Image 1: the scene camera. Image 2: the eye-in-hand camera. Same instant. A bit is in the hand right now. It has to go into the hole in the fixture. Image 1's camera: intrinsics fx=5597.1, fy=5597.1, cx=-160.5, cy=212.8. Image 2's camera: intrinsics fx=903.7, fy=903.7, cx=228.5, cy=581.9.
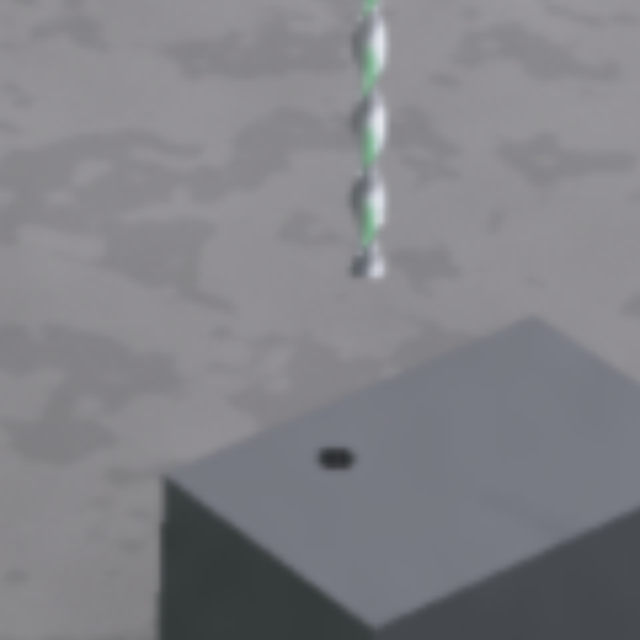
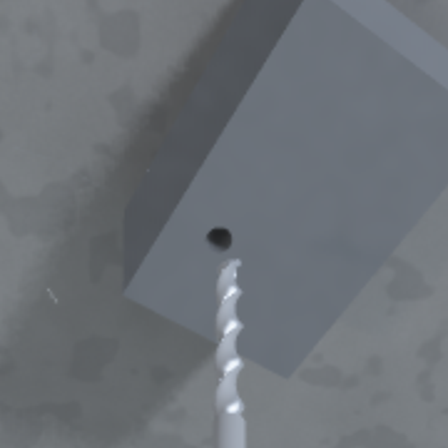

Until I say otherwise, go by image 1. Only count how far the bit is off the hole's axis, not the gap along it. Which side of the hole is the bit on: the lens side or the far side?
the far side
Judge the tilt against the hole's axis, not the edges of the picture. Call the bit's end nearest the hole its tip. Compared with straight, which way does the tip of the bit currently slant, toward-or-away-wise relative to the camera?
Toward the camera
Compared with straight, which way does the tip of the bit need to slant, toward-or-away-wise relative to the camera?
Away from the camera
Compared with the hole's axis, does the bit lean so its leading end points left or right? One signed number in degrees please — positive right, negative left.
2
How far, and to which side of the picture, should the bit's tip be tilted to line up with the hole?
2° to the left
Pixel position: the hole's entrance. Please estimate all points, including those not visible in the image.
[335, 458]
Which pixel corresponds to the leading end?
[365, 273]
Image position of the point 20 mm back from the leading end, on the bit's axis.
[367, 75]
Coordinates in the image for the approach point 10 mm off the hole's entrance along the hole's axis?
[340, 368]
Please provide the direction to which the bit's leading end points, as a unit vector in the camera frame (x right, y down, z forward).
[0.03, 0.89, 0.45]
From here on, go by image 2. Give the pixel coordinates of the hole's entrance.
[219, 239]
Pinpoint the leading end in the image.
[228, 265]
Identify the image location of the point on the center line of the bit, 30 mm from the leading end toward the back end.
[228, 405]
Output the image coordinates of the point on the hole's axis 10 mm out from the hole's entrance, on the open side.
[223, 279]
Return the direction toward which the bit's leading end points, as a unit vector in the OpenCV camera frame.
[0.00, -0.71, 0.71]
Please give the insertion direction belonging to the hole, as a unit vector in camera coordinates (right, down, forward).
[-0.07, -0.76, 0.65]
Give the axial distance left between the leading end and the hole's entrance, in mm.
17 mm
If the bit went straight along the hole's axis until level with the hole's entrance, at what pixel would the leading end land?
[220, 198]
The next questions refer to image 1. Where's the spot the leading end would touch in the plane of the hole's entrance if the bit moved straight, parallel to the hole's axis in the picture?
[356, 425]
